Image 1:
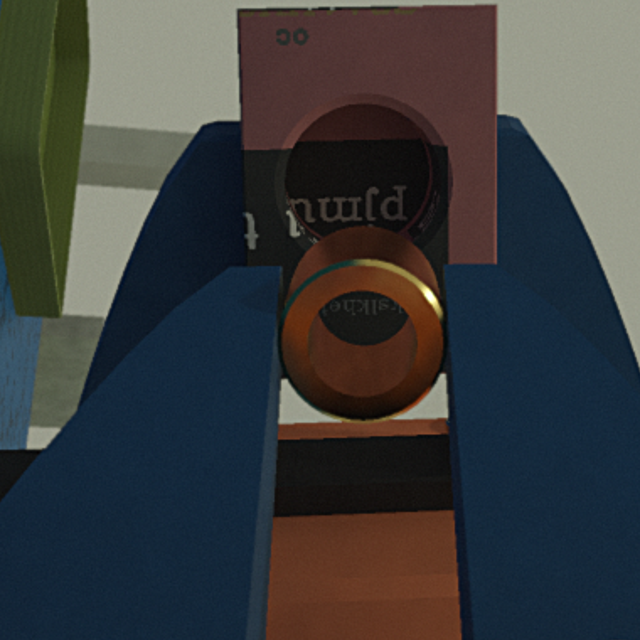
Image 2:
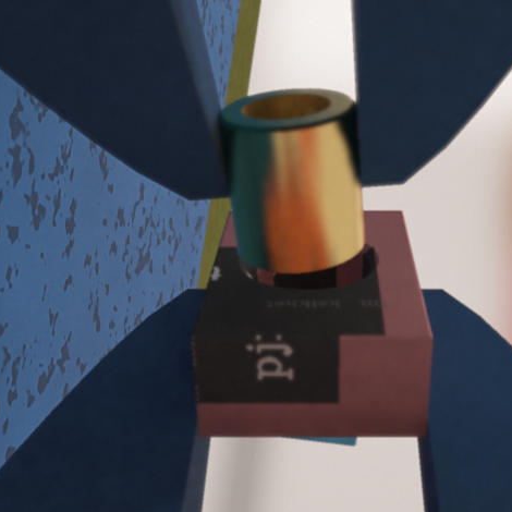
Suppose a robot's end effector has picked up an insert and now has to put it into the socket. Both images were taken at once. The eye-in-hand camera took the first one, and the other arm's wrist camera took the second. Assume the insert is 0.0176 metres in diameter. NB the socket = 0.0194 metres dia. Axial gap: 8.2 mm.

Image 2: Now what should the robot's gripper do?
Swing the insert's back end 5 degrees right and 2 degrees to the far side, pivoting on its leading end. Move the insert 0.0011 m right and 0.0128 m to the far side. Then guide it straight in.
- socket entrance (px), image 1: [364, 183]
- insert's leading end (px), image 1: [364, 299]
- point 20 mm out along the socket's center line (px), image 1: [377, 203]
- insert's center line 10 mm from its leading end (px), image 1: [363, 321]
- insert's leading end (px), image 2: [301, 242]
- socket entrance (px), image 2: [309, 258]
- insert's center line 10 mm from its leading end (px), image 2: [293, 174]
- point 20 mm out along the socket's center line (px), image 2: [307, 132]
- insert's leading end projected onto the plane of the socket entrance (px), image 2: [302, 295]
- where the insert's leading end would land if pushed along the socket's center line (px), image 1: [359, 286]
